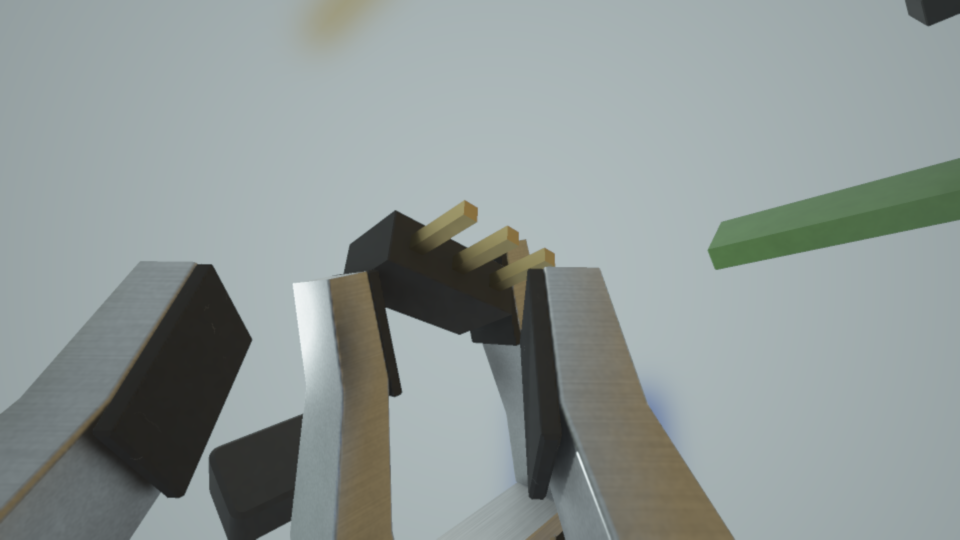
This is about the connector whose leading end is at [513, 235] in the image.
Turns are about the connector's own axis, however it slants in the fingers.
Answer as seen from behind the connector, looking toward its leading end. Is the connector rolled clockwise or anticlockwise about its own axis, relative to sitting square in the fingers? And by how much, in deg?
anticlockwise, 31.4°
